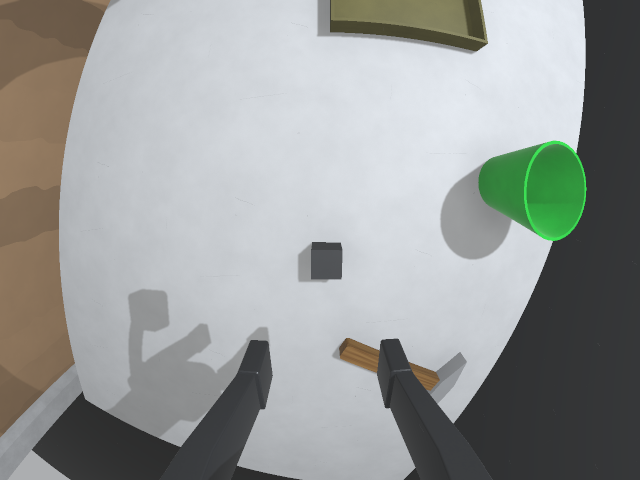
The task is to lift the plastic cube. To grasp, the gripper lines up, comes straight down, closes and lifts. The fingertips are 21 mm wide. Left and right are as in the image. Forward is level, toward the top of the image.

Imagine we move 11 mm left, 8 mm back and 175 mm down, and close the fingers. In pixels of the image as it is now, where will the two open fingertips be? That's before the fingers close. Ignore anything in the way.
(288, 263) and (338, 262)

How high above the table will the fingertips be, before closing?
11 mm

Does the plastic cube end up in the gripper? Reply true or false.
false
